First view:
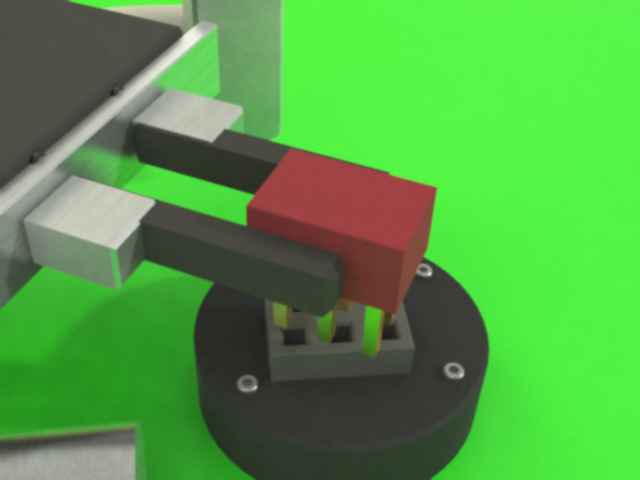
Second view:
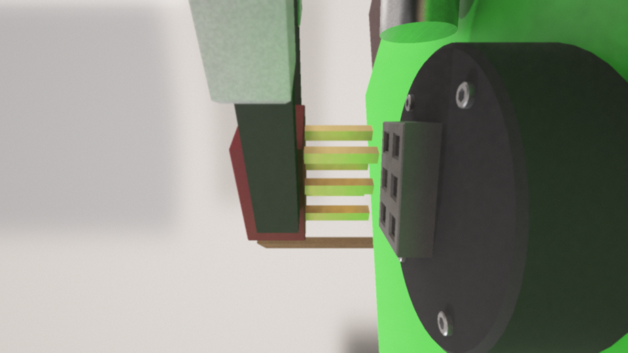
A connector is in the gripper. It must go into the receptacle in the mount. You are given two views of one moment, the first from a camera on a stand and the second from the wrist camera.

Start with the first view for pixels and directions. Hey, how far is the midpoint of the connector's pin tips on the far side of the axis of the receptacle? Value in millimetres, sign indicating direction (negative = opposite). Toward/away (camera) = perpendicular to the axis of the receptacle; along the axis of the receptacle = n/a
-6.4
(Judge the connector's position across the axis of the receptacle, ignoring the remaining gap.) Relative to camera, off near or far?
Near
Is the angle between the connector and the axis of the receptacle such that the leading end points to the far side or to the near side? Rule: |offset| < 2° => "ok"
ok
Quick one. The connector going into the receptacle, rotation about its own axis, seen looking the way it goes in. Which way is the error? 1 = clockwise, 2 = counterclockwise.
1
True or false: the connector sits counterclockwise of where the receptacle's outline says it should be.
False.
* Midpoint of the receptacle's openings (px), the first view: [337, 316]
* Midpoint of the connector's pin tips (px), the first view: [334, 320]
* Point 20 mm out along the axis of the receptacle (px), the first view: [341, 260]
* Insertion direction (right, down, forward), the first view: [-0.03, 0.76, 0.65]
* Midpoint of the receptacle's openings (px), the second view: [388, 183]
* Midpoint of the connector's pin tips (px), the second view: [370, 174]
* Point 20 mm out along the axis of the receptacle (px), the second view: [324, 183]
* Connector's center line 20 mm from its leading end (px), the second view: [308, 174]
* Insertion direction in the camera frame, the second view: [1.00, 0.00, 0.00]
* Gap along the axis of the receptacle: 4.8 mm
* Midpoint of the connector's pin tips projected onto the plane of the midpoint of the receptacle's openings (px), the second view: [384, 174]
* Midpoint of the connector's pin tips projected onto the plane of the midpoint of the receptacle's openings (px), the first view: [333, 333]
